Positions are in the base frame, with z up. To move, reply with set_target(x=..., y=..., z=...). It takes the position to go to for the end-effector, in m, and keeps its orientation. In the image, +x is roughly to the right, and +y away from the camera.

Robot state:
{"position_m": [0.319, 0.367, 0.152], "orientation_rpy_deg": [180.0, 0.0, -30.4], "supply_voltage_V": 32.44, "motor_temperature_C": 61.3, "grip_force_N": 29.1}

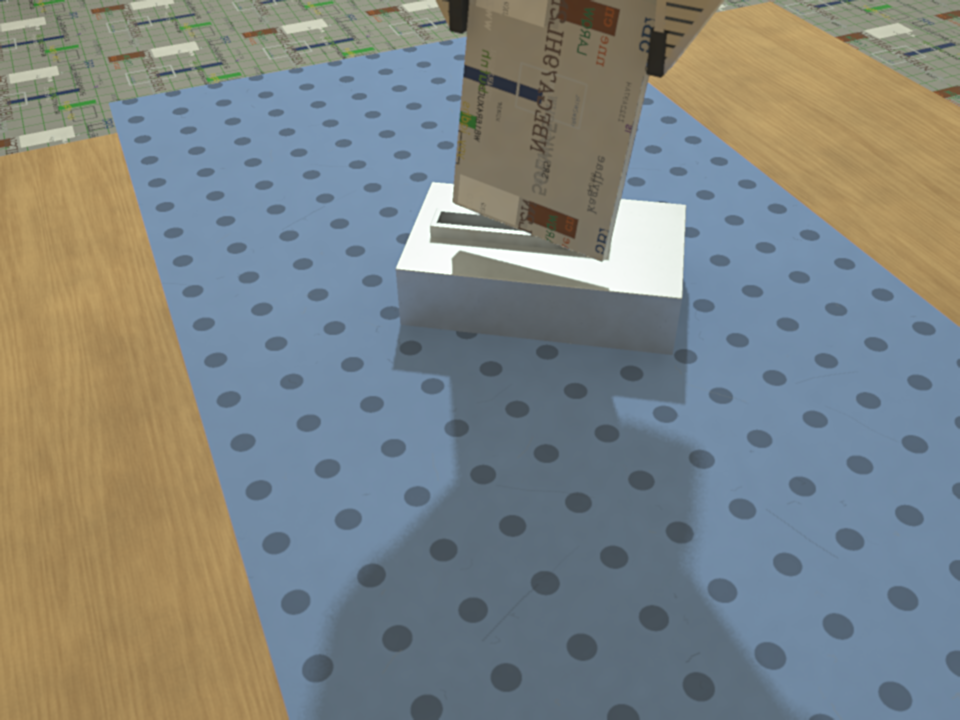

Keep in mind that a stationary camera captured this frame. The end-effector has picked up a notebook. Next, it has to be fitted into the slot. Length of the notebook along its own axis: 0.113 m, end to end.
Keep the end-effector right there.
set_target(x=0.319, y=0.367, z=0.152)
